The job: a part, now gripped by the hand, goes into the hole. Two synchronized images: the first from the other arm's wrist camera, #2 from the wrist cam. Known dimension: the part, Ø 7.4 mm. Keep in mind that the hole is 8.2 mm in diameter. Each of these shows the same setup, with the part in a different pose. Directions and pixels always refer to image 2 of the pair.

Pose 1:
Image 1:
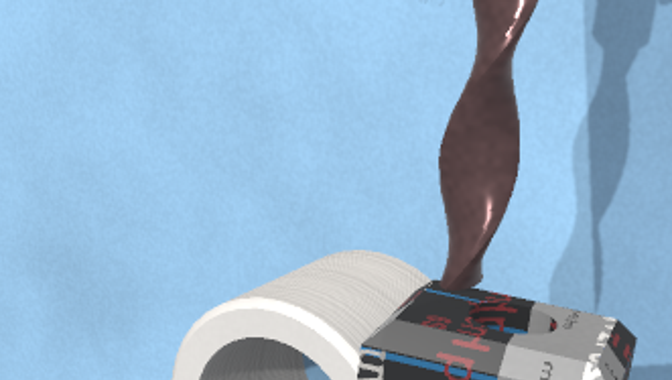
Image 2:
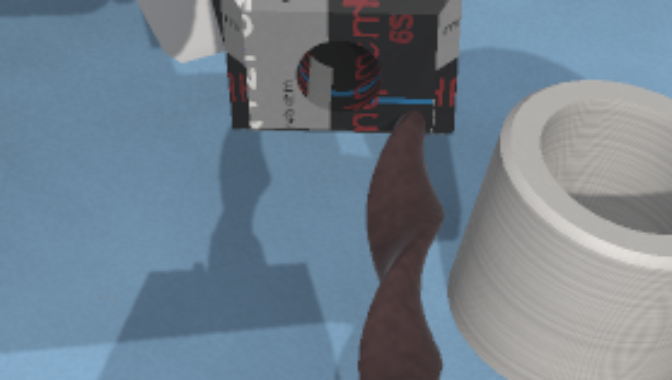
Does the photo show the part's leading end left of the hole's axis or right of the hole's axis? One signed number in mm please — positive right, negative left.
6.8

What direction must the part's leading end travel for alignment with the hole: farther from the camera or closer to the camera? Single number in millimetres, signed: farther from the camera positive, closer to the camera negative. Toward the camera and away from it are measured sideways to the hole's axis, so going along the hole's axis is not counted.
-6.9

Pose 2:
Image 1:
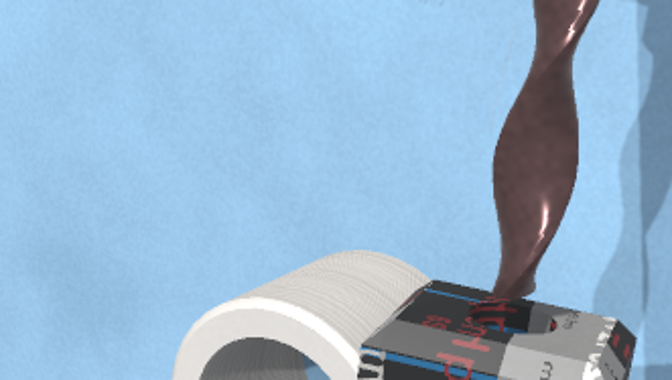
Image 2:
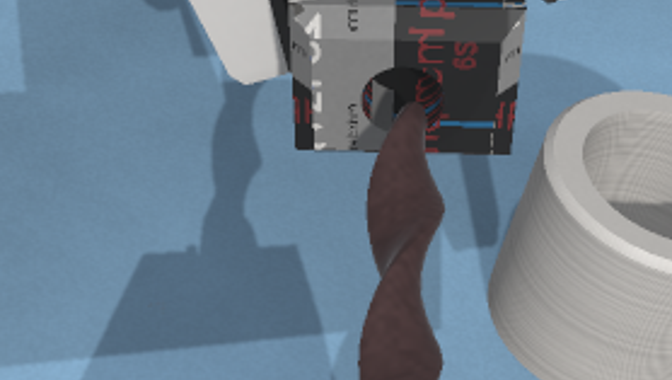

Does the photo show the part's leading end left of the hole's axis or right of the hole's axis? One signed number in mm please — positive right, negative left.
0.6

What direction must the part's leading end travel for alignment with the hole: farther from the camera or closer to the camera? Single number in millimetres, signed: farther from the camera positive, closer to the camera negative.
-1.9

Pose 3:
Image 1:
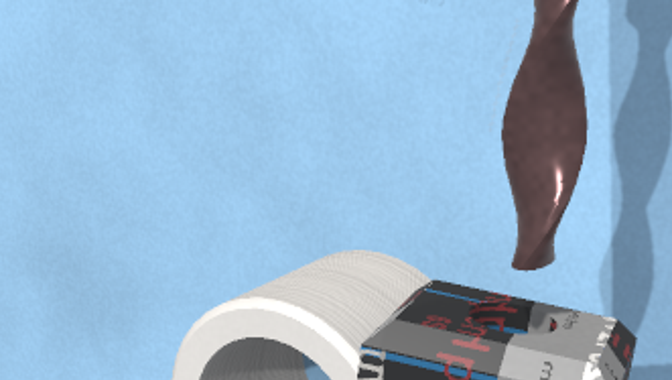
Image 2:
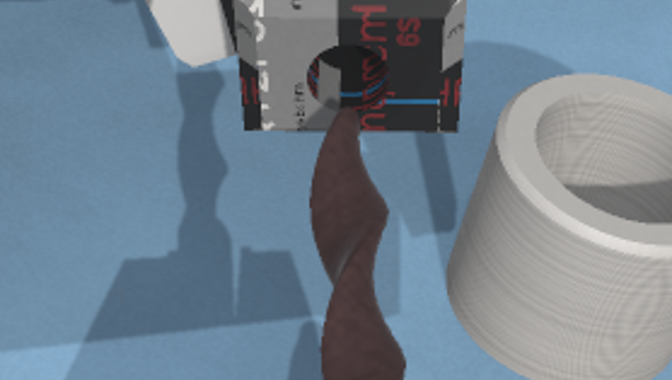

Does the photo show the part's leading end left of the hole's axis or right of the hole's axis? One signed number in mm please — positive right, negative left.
-0.4

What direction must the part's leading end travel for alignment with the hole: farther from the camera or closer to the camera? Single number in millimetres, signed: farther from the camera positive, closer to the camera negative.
-3.1

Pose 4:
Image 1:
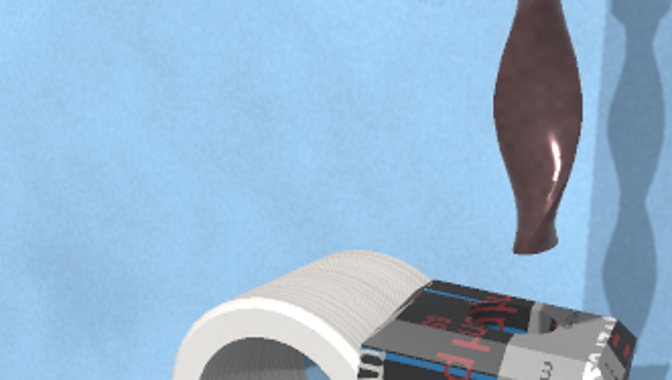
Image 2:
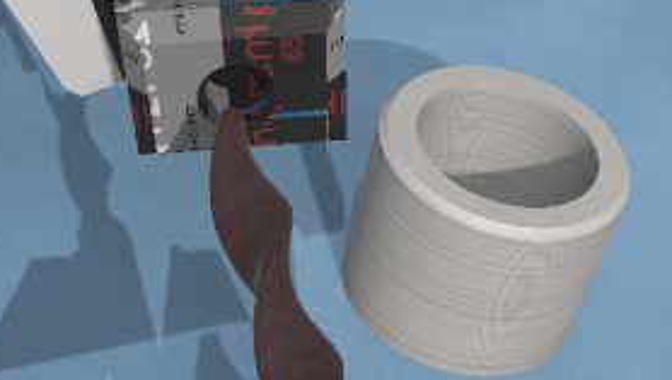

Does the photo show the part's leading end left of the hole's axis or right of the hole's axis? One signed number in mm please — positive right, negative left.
-1.2

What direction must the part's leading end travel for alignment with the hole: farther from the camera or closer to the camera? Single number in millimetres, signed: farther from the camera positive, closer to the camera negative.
1.6
